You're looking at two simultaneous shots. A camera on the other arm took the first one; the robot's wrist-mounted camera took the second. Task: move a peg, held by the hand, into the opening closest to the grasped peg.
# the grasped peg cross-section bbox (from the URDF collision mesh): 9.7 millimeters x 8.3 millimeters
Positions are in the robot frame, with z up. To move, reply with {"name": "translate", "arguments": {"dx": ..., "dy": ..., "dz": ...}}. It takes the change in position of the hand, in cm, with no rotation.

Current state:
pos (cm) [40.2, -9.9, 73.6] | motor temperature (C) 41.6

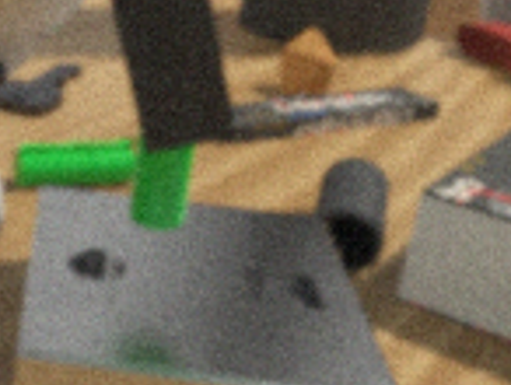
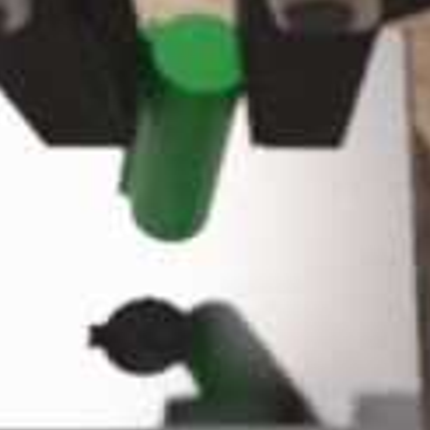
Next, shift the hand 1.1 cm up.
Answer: {"name": "translate", "arguments": {"dx": 0.0, "dy": 0.0, "dz": 1.1}}

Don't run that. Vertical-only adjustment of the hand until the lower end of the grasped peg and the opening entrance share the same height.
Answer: {"name": "translate", "arguments": {"dx": 0.0, "dy": 0.0, "dz": -1.2}}
